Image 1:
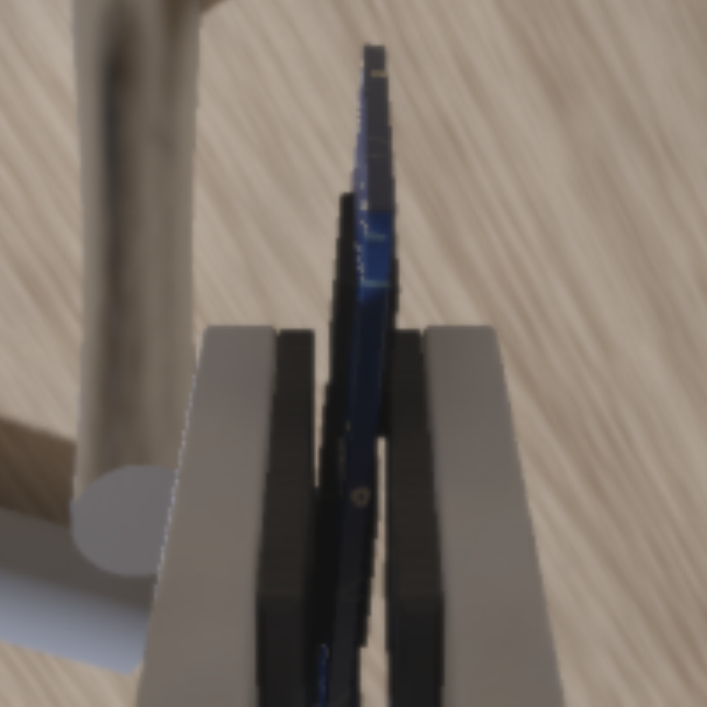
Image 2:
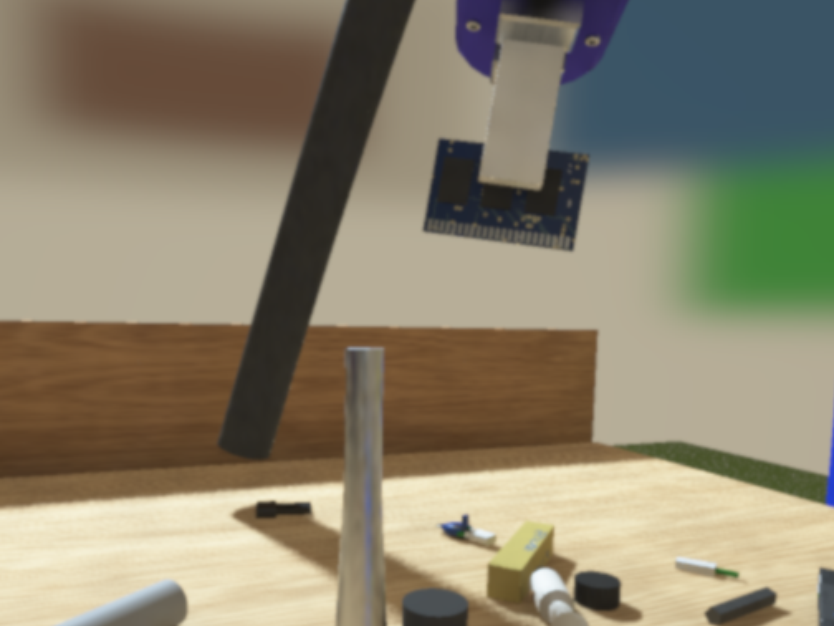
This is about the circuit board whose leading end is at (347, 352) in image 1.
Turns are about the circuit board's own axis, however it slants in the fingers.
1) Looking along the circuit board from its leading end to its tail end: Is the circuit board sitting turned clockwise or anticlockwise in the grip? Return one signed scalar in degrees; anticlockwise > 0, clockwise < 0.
5

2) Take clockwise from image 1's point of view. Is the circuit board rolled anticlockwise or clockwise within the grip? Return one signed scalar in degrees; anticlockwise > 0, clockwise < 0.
-5
